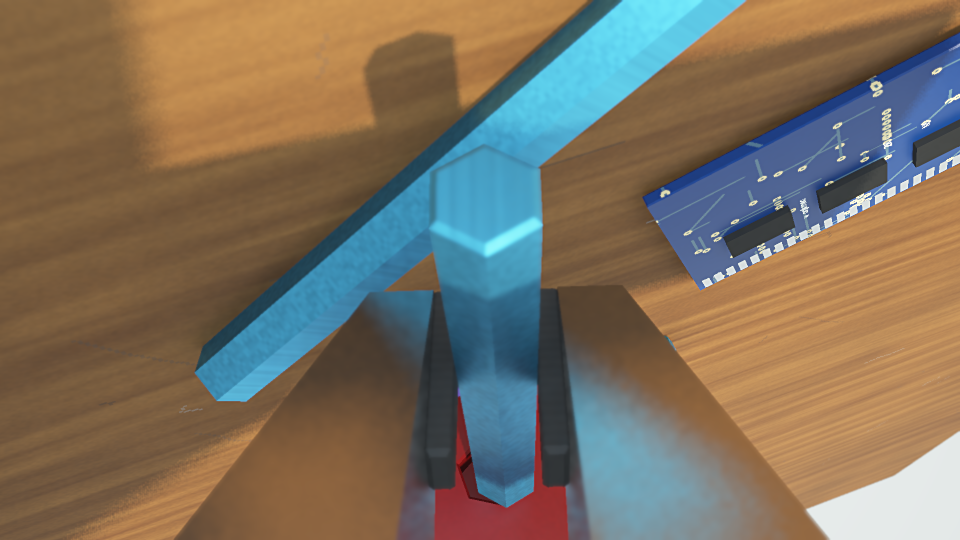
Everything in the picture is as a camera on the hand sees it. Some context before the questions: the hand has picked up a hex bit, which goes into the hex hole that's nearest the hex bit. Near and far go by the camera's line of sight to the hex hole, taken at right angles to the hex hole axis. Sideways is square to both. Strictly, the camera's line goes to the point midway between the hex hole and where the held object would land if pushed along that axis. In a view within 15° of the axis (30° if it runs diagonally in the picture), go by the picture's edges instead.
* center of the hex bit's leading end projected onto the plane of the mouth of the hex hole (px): (504, 478)
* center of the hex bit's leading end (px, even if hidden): (505, 477)
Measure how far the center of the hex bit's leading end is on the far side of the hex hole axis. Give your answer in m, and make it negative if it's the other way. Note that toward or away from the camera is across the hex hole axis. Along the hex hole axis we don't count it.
-0.0002
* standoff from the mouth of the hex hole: 0.0008 m
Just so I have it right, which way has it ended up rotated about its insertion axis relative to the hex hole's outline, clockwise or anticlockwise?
Clockwise
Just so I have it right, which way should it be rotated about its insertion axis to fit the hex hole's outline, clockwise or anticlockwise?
Anticlockwise
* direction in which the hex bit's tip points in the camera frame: [0.04, 0.43, 0.90]
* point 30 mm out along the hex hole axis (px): (532, 386)
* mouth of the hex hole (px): (492, 470)
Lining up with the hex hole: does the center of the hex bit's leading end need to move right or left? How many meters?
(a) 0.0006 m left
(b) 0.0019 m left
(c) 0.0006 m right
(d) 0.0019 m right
b
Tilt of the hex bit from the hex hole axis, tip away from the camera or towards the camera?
away
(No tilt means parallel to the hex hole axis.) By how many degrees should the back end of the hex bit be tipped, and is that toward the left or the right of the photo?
7°, toward the right.
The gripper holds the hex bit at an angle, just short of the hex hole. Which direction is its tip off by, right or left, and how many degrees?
Right, 7 degrees
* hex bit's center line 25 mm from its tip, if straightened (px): (540, 410)
